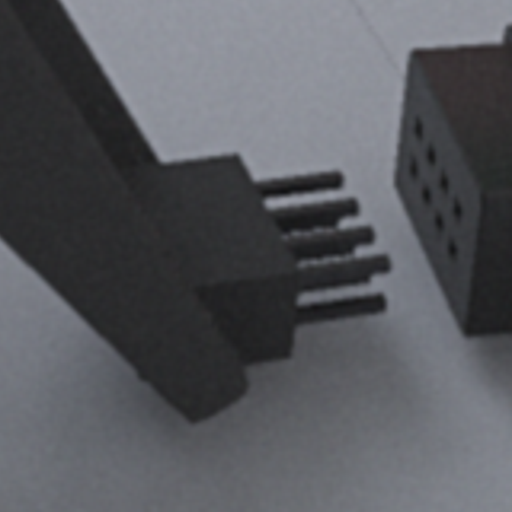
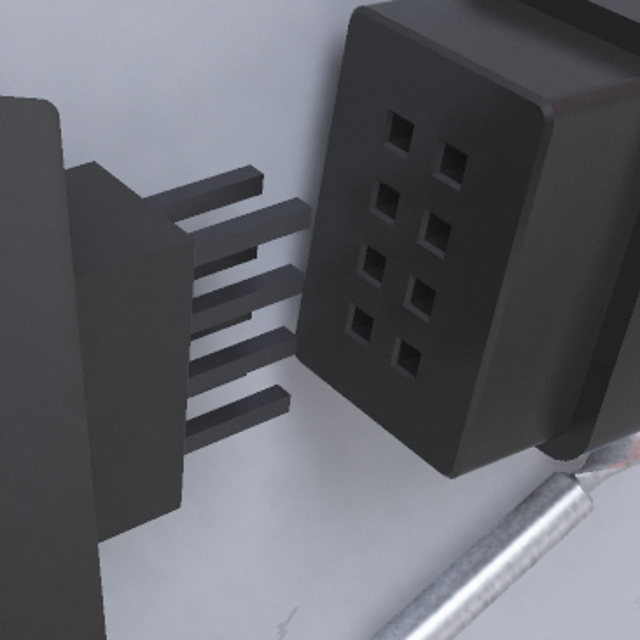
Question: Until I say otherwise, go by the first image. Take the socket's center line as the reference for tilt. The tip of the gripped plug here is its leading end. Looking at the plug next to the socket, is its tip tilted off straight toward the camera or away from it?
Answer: Its tip is tilted off away from the camera.
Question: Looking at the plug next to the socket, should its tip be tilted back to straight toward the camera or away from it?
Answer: Its tip should be tilted back toward the camera.
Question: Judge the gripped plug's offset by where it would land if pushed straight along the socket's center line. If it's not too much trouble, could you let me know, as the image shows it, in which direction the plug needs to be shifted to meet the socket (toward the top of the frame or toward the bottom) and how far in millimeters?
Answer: Toward the top of the frame, 4.6 mm
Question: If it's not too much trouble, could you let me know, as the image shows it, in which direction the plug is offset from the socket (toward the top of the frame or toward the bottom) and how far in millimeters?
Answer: Toward the bottom of the frame, 4.6 mm
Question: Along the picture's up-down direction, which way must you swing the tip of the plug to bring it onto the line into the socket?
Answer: Downward
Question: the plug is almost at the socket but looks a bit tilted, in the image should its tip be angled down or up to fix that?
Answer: its tip should be angled down.
